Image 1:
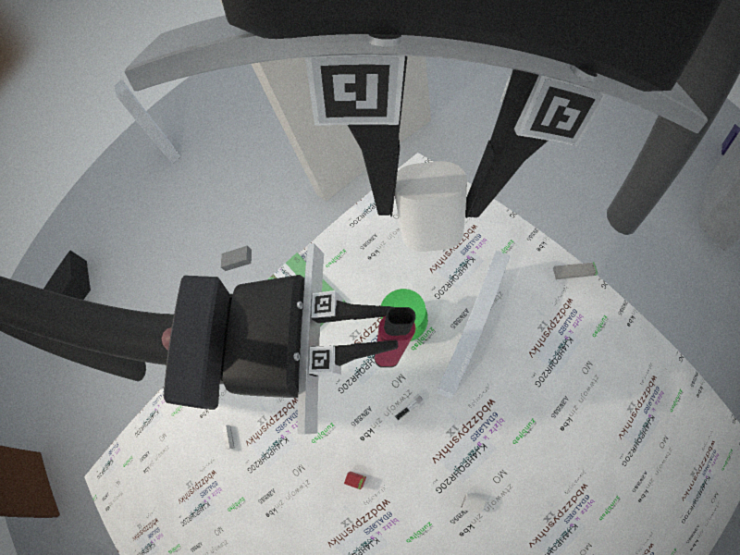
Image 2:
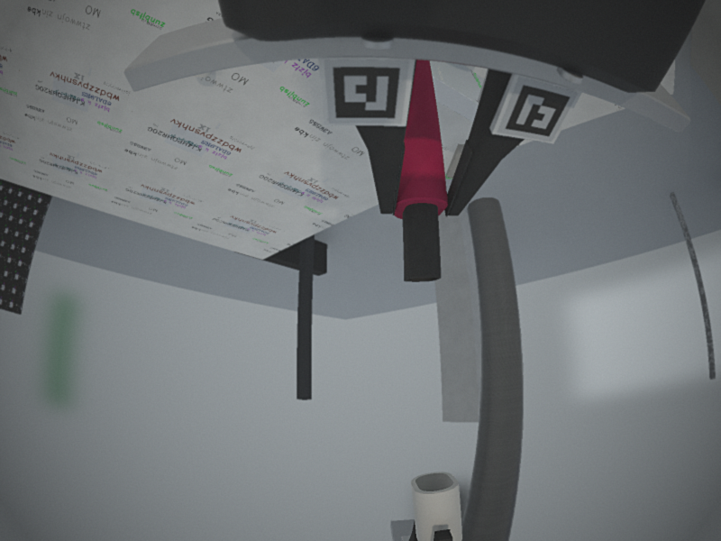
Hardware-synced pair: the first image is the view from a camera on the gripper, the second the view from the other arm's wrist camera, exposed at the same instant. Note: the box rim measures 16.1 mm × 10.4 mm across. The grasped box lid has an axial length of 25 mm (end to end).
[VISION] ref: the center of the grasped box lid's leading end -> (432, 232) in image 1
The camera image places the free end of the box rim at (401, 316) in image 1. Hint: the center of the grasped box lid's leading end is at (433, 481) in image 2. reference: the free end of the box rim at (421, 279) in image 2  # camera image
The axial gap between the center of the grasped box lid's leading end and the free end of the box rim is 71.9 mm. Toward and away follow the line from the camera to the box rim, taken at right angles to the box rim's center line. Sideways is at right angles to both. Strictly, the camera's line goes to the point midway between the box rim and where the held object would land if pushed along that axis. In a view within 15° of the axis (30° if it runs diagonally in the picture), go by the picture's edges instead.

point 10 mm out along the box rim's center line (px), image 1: (403, 310)
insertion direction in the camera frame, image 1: [-0.01, 0.42, 0.91]
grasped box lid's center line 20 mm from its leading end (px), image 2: (437, 526)
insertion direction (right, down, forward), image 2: [0.00, -0.99, 0.13]
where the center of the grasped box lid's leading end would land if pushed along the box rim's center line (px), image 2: (439, 280)
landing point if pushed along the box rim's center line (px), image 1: (408, 304)
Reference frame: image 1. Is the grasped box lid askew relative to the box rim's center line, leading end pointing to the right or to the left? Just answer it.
right
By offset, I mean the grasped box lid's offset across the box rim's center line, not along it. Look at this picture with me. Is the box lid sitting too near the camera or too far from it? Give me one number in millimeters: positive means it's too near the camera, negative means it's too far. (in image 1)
-7.9 mm
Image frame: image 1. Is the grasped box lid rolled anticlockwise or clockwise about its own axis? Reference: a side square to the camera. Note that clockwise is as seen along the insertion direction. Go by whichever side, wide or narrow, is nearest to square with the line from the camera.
anticlockwise
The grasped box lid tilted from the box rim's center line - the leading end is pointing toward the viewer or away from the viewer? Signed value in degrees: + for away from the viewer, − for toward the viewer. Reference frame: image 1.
-2
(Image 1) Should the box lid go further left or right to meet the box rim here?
left
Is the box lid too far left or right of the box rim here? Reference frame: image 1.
right
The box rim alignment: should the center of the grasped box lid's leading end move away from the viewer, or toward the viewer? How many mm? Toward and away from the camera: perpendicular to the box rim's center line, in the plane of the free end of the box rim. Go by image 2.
toward, 5.8 mm
